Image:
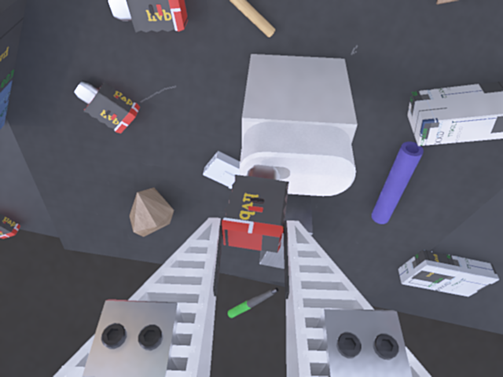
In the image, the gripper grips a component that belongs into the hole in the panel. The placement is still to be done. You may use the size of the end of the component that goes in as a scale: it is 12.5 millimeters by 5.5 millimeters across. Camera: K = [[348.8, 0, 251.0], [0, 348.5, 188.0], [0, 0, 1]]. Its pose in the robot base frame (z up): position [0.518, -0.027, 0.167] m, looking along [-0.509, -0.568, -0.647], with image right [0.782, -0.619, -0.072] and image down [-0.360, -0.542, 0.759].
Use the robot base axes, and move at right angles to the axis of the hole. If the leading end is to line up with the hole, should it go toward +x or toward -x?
-x
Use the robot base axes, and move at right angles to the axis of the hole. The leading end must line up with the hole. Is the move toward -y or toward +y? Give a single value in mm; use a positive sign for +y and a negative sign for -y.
-6
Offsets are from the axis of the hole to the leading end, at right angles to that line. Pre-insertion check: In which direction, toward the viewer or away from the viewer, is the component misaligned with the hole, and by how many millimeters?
Toward the viewer, 5 mm
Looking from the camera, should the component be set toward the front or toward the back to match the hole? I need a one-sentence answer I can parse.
It should be set toward the back.
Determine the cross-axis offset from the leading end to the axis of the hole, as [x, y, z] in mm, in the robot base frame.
[-0.7, -5.8, 0.0]
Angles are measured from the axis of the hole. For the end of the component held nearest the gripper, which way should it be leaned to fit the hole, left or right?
right
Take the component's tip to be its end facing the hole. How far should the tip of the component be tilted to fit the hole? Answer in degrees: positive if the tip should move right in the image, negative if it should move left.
-5°
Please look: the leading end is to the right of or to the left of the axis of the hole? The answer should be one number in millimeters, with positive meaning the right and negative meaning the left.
-3
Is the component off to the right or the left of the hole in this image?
The left
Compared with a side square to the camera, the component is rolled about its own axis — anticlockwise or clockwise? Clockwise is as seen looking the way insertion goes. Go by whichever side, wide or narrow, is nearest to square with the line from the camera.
Anticlockwise
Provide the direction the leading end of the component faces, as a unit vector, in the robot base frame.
[0.07, -0.06, -1.00]
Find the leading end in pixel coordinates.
(264, 169)
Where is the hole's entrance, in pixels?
(272, 172)
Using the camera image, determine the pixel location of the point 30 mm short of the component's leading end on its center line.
(251, 234)
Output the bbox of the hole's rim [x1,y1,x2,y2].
[254, 165, 290, 179]
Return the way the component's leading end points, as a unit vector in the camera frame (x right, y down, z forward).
[0.16, -0.74, 0.65]
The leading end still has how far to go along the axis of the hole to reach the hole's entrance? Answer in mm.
3 mm
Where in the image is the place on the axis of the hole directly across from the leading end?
(272, 178)
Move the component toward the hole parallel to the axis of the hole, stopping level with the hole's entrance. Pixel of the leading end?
(265, 163)
